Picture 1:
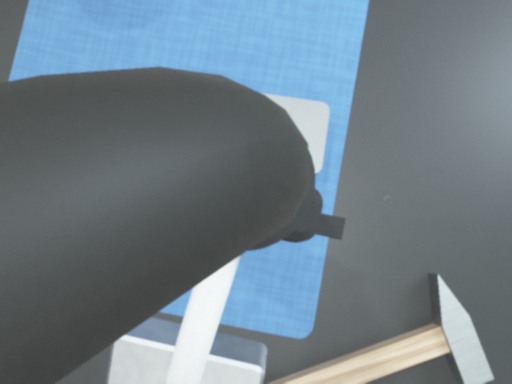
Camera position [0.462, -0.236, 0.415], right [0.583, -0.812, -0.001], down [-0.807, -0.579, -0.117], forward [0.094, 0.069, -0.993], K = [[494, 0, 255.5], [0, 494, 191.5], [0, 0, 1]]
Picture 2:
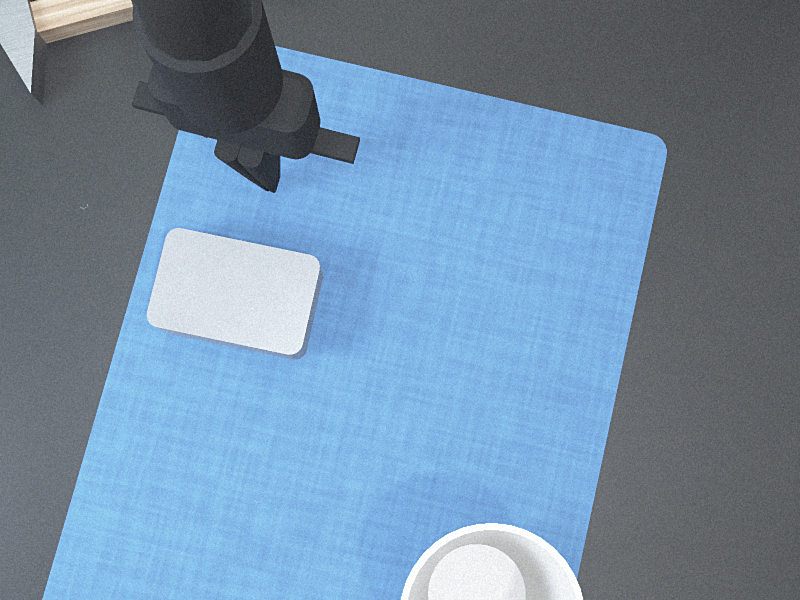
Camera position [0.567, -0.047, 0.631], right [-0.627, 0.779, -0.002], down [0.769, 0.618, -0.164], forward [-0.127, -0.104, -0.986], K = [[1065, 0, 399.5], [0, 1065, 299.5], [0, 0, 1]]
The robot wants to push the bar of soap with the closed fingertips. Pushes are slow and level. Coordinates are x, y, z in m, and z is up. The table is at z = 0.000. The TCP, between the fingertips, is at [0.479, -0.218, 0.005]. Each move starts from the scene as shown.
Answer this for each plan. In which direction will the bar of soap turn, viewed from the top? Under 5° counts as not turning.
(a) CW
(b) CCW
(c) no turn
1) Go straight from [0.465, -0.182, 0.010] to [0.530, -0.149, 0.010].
a
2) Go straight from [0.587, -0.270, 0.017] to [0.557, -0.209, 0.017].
c
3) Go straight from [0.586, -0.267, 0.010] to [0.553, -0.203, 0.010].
c
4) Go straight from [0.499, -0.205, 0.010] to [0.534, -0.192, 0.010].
c
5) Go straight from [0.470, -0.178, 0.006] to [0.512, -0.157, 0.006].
a
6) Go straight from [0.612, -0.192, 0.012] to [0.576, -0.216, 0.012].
a
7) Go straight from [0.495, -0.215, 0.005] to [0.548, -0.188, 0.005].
c
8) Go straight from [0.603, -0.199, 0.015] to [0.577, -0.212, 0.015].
a
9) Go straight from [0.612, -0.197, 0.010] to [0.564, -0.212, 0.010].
a
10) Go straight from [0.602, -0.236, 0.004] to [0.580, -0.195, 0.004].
b
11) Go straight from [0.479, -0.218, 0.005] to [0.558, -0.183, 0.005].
c
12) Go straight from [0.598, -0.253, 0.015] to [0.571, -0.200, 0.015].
b
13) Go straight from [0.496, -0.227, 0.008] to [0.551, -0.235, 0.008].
b
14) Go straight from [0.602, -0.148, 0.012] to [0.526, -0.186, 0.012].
b
